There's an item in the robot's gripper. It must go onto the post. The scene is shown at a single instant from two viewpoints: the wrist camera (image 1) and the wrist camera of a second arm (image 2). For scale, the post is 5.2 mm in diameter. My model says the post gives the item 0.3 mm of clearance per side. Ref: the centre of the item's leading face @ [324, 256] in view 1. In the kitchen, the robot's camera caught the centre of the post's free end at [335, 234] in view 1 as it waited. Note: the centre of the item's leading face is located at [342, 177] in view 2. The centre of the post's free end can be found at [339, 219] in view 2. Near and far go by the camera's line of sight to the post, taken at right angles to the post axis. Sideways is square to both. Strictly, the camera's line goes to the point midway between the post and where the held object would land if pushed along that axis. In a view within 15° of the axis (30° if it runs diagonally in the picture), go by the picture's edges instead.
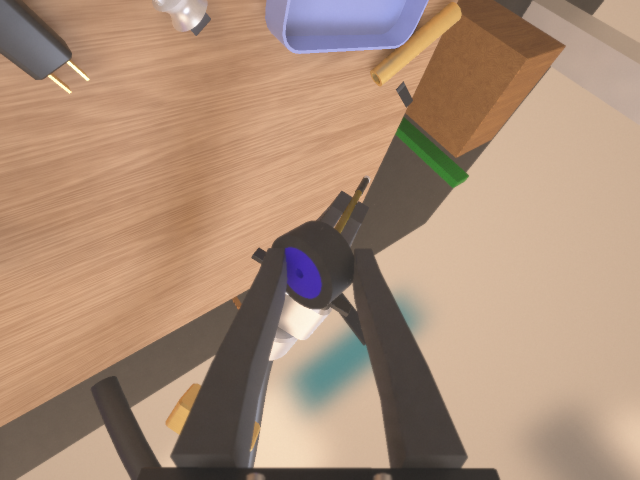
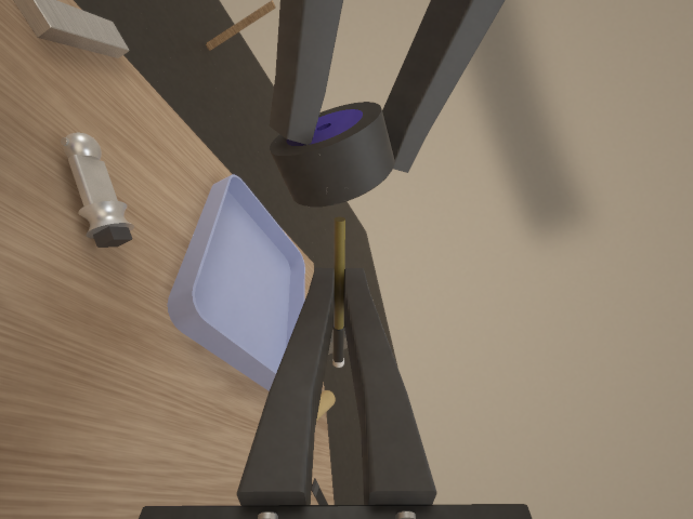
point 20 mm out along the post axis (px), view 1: [325, 252]
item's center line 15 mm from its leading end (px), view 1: [307, 267]
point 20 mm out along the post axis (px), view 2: [340, 175]
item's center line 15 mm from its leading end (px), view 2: [329, 143]
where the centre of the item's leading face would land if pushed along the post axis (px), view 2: [341, 221]
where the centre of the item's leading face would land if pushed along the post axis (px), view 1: [334, 238]
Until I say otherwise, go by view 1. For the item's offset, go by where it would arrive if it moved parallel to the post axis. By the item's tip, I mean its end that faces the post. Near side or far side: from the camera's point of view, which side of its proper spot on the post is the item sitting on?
Far side
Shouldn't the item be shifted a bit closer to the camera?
Yes
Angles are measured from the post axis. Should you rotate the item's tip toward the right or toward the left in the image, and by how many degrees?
Toward the left, 20°
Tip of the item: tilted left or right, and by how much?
Right by 20°
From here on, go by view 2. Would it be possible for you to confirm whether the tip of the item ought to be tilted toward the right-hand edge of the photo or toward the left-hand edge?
It ought to be tilted toward the left-hand edge.
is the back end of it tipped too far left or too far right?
left
